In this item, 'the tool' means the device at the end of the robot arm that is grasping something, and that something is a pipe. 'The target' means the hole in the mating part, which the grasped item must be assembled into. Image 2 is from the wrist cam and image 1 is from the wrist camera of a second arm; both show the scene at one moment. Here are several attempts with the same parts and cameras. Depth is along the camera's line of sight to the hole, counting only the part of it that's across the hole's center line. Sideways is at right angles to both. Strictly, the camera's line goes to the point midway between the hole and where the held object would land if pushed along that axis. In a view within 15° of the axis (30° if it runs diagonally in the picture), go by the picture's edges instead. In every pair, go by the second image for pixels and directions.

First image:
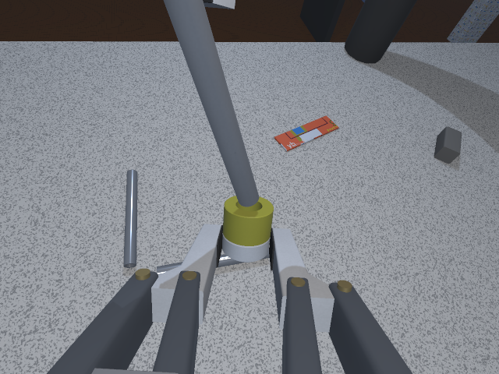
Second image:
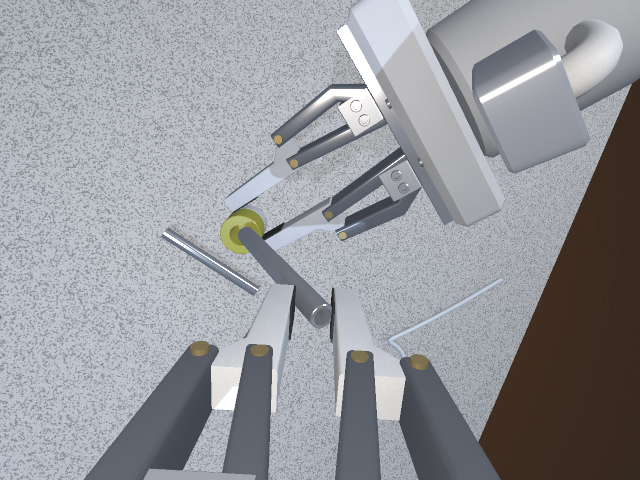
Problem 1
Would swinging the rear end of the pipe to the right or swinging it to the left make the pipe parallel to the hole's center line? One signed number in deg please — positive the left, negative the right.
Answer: 24

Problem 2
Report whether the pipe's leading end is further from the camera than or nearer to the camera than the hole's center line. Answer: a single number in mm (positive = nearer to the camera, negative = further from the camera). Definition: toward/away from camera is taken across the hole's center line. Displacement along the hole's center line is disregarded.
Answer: 5
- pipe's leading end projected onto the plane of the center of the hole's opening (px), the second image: [248, 231]

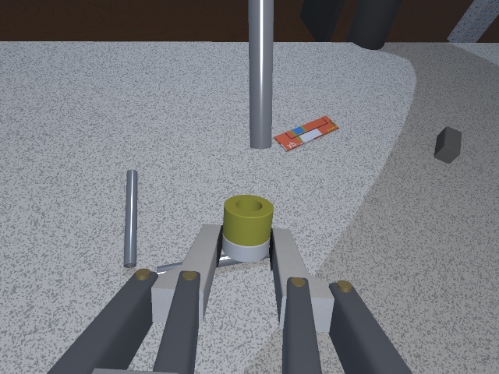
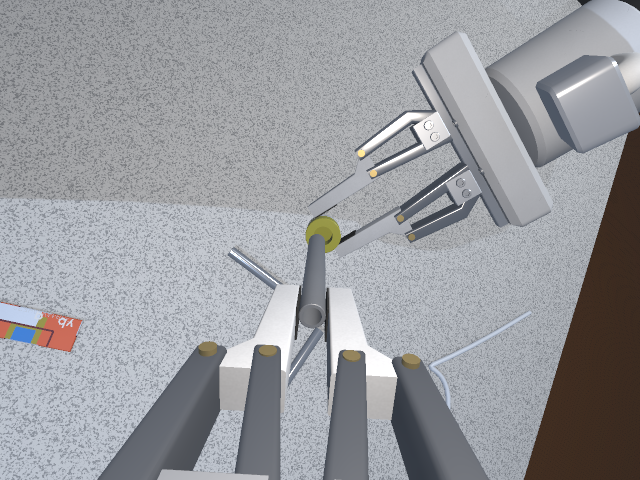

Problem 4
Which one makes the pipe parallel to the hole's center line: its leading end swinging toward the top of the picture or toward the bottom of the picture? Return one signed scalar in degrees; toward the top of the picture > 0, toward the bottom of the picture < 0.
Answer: -6

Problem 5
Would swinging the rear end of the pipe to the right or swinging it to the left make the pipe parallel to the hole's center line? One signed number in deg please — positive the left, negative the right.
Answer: 0

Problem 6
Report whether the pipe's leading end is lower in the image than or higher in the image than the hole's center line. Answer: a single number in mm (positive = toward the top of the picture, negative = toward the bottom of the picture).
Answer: 1
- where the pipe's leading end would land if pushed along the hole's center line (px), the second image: [317, 234]

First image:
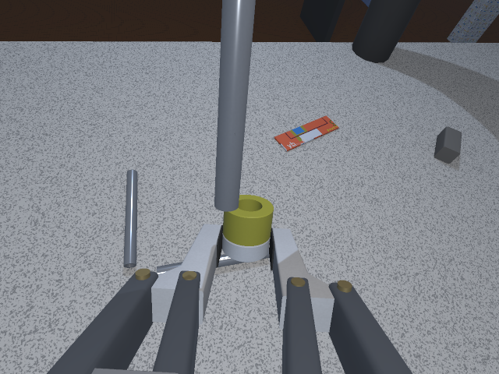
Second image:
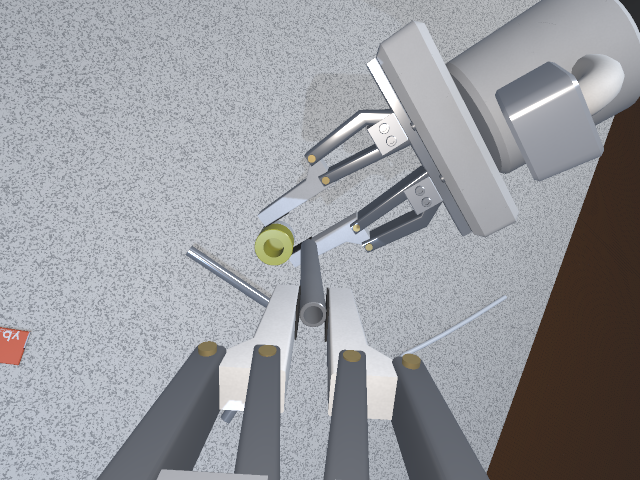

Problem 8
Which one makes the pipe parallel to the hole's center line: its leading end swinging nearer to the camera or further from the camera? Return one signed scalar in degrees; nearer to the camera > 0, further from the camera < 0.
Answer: 3

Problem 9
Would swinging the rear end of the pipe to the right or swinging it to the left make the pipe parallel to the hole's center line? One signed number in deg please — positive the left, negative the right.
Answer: 2

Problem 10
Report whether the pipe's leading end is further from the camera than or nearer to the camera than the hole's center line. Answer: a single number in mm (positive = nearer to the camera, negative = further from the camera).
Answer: 8
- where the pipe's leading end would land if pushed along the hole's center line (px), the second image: [309, 242]

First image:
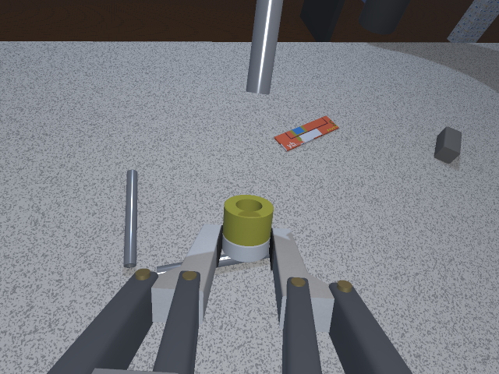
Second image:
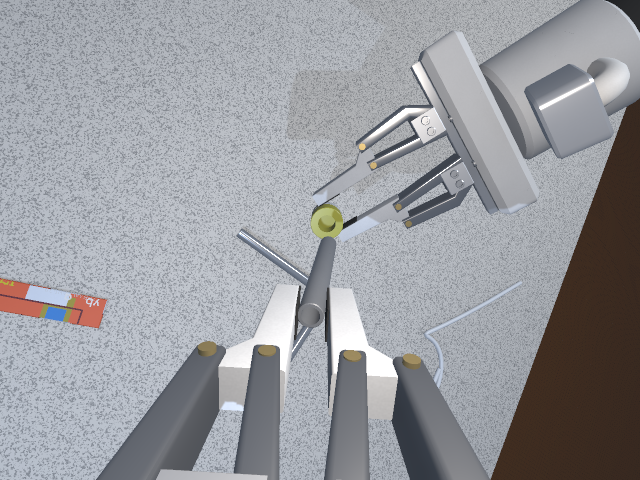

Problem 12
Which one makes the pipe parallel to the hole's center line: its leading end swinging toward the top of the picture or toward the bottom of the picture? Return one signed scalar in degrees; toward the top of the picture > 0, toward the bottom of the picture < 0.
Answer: 0

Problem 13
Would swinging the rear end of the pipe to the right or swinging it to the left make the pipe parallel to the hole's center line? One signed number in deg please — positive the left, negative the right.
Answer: -5

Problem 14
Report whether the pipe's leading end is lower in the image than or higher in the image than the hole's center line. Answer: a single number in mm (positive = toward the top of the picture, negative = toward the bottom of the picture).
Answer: 0
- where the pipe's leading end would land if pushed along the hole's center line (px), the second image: [327, 224]

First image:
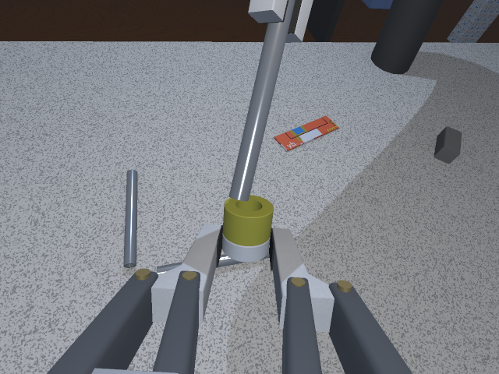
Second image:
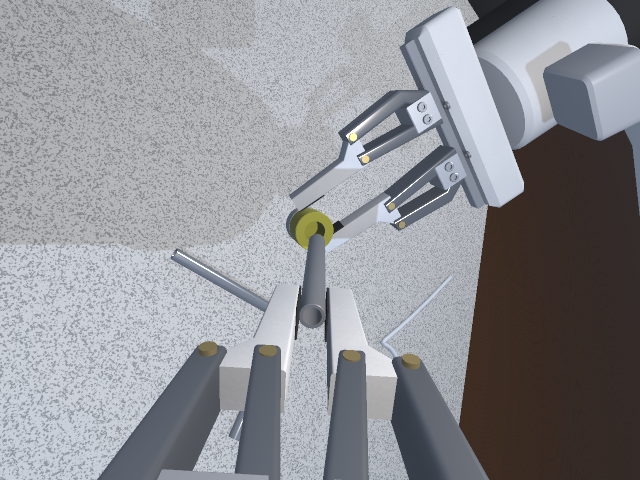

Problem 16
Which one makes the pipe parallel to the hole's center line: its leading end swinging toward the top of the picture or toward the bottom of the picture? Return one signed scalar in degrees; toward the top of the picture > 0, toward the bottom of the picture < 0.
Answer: -2

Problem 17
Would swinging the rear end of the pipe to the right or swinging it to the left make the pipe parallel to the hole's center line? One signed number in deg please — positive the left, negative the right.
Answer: -19

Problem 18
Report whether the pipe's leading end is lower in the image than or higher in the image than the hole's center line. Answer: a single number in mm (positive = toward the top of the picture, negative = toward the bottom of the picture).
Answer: -6
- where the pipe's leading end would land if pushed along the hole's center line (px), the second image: [316, 241]

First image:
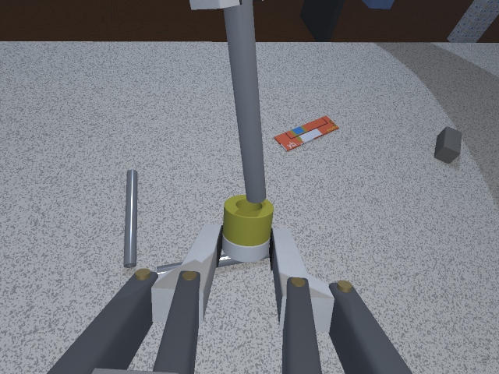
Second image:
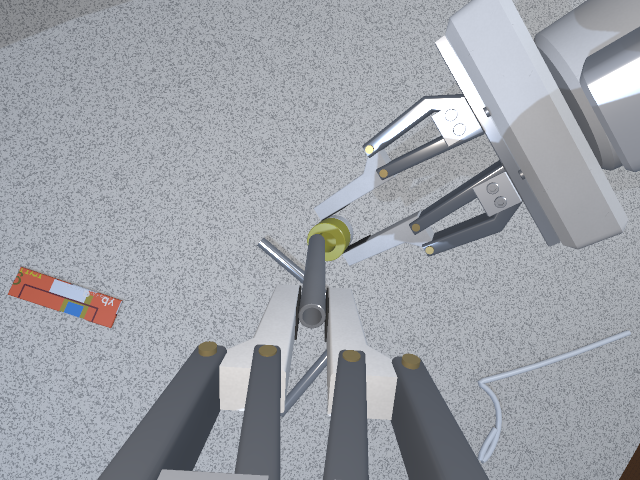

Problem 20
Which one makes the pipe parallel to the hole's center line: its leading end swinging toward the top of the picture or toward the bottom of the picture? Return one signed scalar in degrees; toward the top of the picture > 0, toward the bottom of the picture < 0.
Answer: -1

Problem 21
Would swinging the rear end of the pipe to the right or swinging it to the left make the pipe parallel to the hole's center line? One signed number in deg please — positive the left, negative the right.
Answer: 15

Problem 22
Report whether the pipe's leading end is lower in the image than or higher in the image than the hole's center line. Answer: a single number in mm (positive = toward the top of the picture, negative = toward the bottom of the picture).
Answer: 1
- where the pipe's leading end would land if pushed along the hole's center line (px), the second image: [318, 240]
